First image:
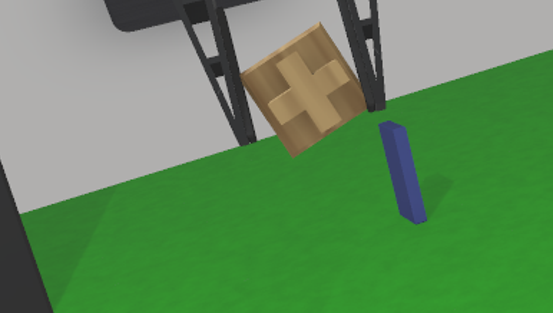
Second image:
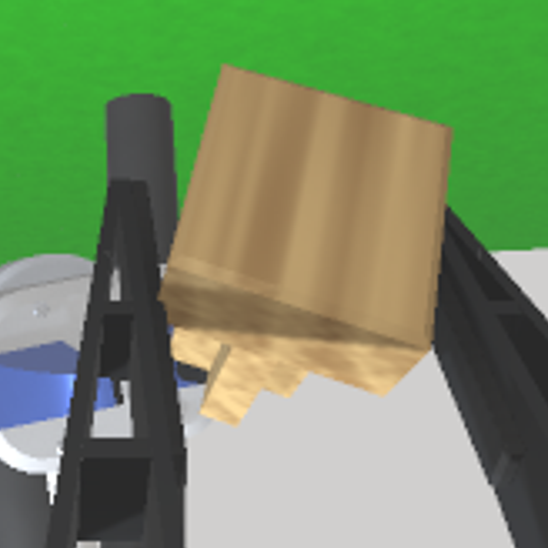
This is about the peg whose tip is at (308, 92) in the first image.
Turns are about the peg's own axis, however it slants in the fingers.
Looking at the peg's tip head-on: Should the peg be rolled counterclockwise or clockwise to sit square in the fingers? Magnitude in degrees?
Clockwise, 19°
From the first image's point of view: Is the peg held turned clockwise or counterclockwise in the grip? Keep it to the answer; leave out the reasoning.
Counterclockwise
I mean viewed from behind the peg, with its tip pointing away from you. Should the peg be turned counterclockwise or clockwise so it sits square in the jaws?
Counterclockwise
